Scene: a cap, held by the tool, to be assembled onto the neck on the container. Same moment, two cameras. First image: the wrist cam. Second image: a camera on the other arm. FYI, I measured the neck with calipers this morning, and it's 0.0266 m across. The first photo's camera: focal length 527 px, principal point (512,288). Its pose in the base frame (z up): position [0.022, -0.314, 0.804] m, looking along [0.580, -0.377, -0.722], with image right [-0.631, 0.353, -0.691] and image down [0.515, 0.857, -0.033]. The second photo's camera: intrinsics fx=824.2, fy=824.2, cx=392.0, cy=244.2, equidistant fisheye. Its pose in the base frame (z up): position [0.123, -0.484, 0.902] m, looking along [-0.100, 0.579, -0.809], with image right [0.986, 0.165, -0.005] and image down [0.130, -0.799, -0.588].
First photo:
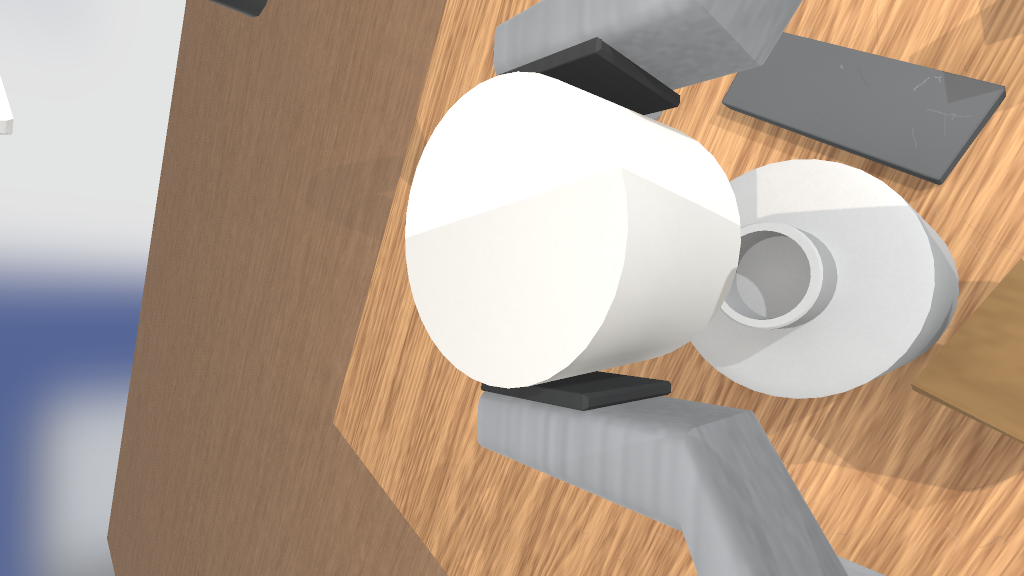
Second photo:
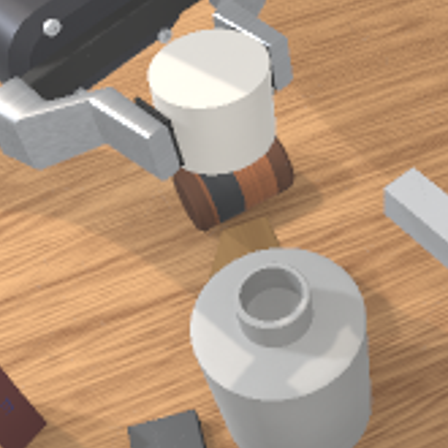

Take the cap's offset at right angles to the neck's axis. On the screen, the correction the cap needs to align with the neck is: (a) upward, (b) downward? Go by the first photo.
(b) downward
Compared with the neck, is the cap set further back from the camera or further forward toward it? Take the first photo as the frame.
Further forward
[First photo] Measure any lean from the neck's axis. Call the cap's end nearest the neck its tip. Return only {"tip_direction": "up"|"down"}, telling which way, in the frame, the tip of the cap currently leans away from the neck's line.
{"tip_direction": "up"}
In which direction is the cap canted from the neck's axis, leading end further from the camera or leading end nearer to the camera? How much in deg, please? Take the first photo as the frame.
0.1 degrees nearer
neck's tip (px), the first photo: (761,275)
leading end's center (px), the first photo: (622,243)
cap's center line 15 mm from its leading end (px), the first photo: (549,237)
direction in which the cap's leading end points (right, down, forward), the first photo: [0.70, -0.02, 0.72]
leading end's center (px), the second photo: (219,133)
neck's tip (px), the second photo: (270,293)
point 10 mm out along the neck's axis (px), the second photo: (267,277)
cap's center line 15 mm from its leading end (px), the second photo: (212,92)
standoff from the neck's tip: 74.1 mm
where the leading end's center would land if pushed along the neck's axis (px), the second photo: (255,283)
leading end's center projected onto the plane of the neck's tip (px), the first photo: (792,273)
